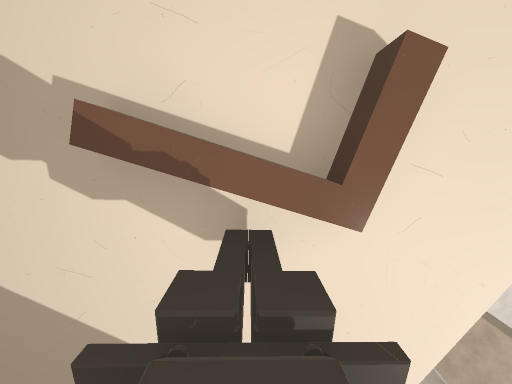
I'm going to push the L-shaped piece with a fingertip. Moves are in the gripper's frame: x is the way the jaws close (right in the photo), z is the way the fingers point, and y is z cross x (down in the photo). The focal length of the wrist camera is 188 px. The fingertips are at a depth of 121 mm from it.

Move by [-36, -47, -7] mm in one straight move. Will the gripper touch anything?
Yes
